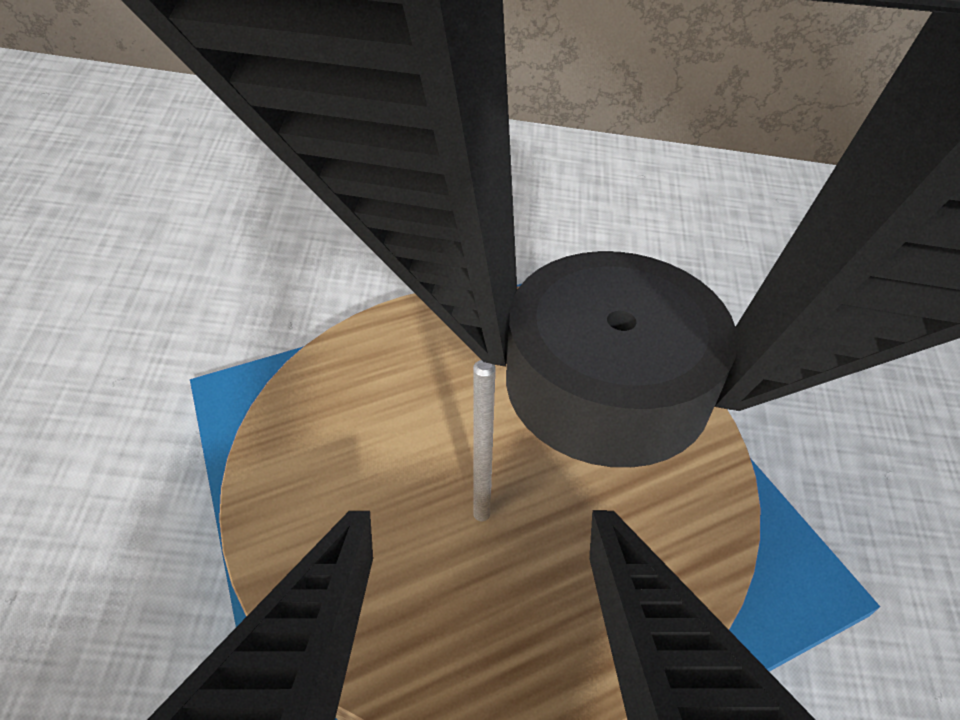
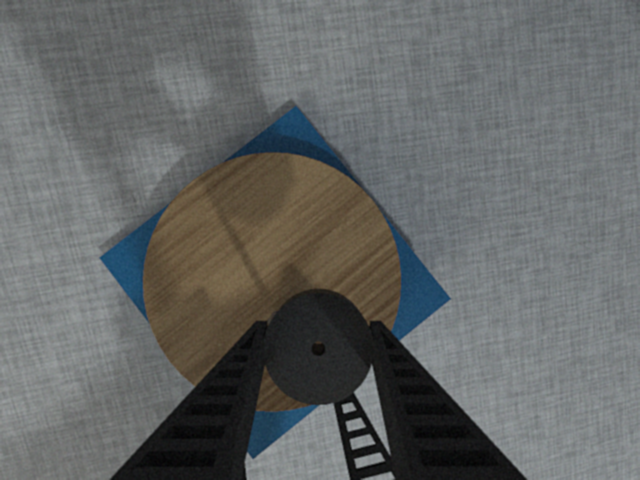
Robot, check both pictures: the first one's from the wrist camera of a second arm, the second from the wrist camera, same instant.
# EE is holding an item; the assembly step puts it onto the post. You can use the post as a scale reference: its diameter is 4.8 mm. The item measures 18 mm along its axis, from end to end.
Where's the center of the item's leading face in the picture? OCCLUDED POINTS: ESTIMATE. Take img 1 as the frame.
[607, 384]
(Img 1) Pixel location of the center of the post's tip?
[484, 365]
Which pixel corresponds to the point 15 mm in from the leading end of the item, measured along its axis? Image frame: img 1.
[619, 332]
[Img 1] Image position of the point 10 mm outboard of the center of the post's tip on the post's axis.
[485, 331]
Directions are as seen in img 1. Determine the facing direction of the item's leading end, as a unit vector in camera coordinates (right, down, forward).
[-0.01, 0.68, 0.73]
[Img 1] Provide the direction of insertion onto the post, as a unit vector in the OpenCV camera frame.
[-0.01, 0.69, 0.73]
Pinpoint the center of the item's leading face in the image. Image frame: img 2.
[318, 337]
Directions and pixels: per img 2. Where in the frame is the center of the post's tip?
[258, 339]
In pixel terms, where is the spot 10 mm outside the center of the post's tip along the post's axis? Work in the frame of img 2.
[254, 345]
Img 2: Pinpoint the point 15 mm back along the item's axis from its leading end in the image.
[318, 346]
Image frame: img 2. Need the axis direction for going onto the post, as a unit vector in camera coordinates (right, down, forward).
[0.00, 0.05, 1.00]
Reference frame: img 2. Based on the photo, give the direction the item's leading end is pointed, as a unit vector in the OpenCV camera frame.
[0.00, 0.04, 1.00]
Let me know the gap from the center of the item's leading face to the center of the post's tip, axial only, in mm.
0.3 mm
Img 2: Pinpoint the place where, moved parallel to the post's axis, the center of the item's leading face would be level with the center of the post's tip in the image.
[318, 337]
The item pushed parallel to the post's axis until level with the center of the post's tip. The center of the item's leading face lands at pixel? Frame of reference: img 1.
[606, 385]
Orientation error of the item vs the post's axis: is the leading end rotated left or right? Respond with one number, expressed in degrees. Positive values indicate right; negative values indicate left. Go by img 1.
0
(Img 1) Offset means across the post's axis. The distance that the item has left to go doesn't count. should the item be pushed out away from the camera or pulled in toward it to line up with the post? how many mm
pushed out away from the camera, 1.4 mm
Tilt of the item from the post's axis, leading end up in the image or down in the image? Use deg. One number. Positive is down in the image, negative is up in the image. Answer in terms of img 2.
0
